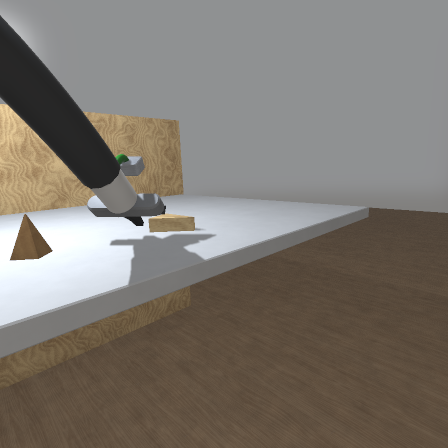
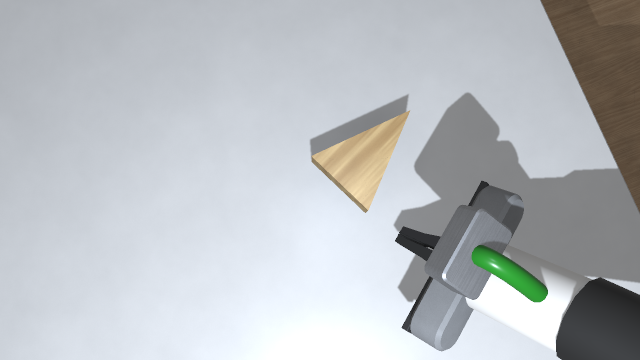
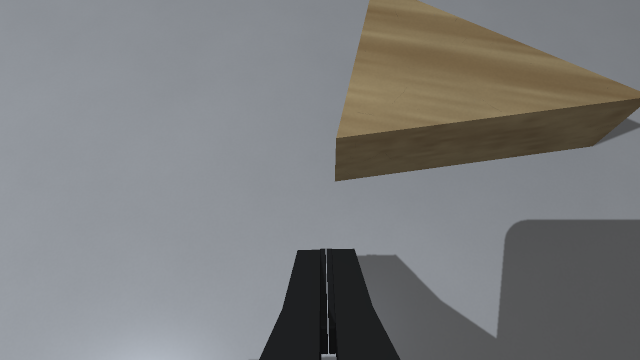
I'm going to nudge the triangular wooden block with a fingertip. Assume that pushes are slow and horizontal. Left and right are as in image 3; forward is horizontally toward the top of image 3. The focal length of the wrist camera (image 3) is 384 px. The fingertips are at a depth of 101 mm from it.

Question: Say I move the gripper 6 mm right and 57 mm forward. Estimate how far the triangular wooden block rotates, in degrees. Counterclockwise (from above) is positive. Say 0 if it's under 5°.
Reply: -22
